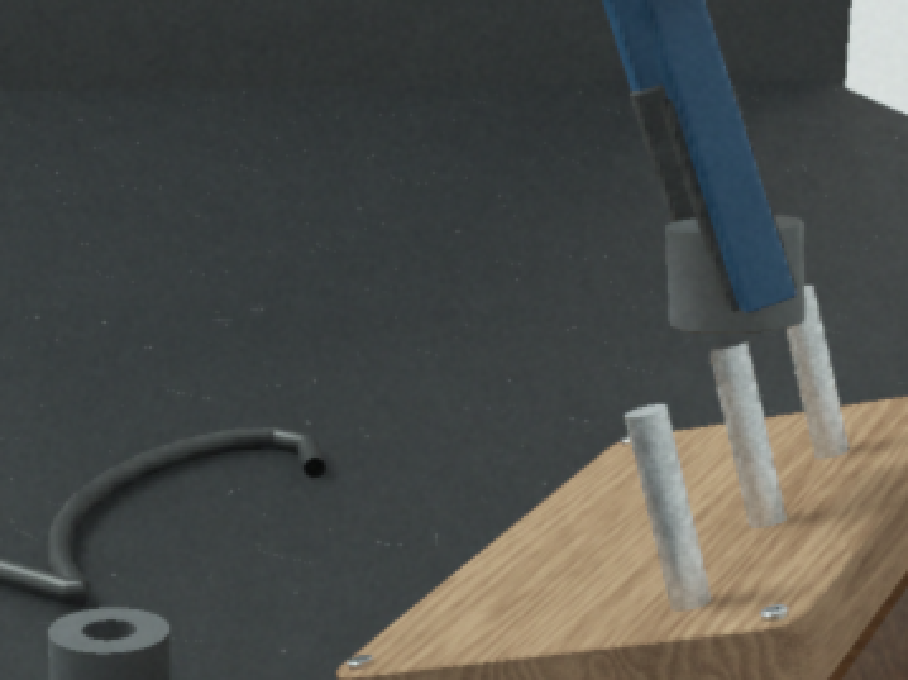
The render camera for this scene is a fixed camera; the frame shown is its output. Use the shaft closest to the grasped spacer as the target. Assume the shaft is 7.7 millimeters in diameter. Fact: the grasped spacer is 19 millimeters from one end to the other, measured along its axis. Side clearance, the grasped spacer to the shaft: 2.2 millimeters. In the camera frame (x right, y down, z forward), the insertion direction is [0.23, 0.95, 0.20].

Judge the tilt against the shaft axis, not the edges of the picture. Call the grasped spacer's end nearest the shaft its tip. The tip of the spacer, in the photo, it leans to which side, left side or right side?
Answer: left

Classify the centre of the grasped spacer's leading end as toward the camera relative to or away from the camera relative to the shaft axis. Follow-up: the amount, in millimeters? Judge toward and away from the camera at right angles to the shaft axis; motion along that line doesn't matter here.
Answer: Unclear from this view: somewhere between 1.0 mm toward and 11.0 mm away. A closer look or another angle would help.

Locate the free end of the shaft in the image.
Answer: (727, 345)

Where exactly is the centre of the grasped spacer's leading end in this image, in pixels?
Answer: (737, 322)

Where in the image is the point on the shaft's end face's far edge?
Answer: (726, 341)

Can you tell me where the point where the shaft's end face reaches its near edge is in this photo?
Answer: (728, 348)

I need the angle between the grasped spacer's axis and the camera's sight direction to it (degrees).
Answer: 80°

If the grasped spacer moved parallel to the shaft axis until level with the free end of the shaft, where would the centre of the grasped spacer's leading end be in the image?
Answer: (741, 338)
